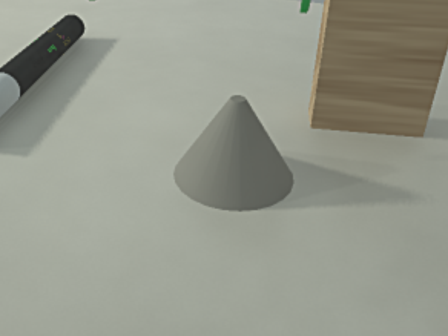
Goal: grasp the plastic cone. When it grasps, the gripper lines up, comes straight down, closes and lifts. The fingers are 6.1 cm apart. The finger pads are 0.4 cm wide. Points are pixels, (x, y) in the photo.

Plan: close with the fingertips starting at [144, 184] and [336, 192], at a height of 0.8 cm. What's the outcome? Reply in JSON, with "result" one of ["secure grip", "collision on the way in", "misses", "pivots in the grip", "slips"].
{"result": "misses"}
